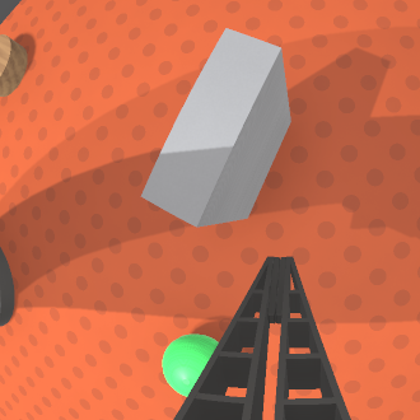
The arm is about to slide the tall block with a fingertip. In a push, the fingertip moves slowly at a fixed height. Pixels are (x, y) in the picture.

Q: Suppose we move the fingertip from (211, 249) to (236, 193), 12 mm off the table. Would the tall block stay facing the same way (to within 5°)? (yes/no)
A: yes
